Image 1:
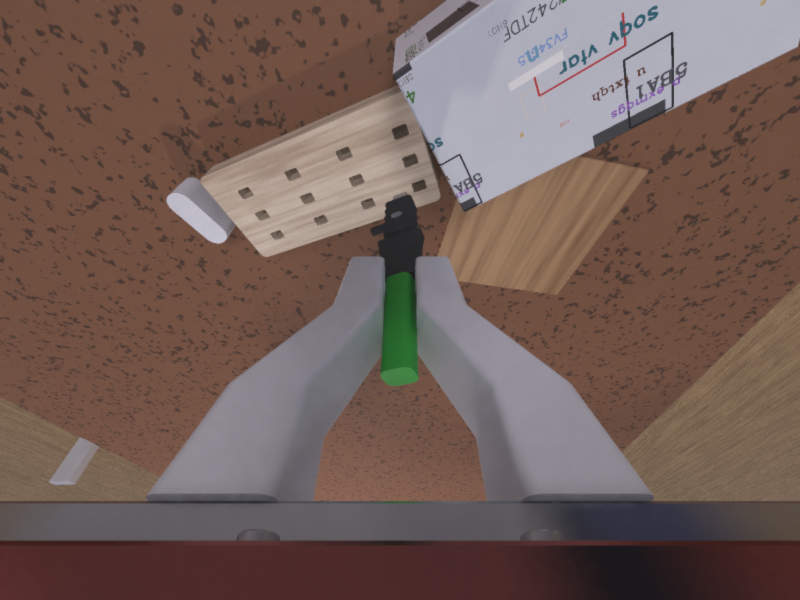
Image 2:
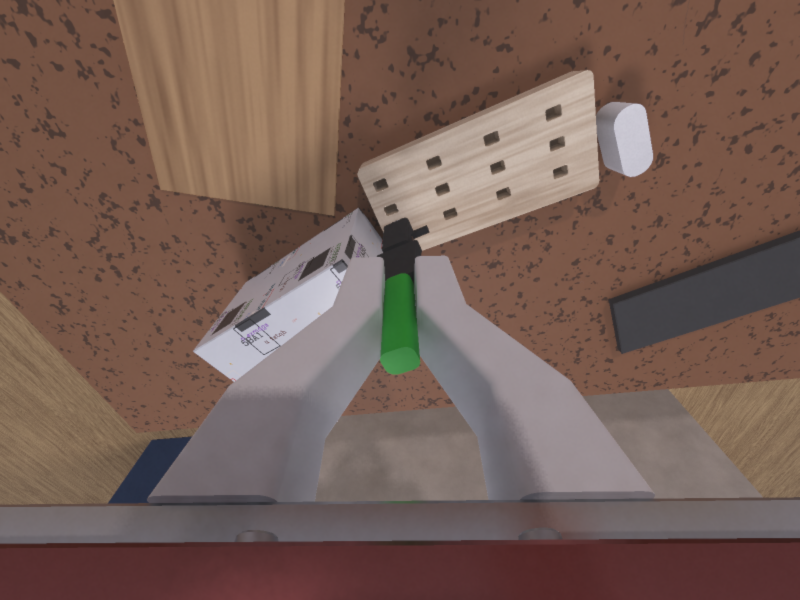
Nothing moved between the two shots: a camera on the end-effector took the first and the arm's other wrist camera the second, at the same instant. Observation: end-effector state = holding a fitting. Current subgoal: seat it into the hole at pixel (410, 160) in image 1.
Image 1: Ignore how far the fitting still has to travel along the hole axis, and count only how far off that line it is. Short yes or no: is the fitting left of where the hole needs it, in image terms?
Yes

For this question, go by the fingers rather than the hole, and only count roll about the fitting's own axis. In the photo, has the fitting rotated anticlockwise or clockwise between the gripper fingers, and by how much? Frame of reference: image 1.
It has rotated 22° anticlockwise between the fingers.

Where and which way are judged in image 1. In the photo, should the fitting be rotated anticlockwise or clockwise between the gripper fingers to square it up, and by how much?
It should be rotated 22° clockwise between the fingers.

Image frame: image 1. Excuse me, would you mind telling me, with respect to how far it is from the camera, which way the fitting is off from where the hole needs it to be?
Too far from the camera
